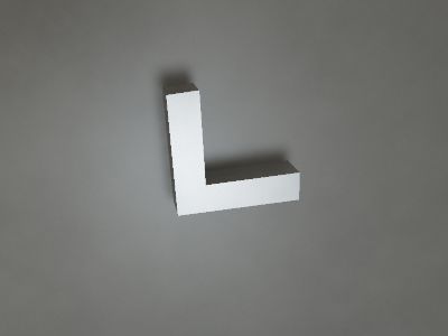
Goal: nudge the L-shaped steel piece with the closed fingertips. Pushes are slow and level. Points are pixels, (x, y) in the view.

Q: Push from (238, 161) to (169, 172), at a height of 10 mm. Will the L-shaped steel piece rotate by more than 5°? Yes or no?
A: No
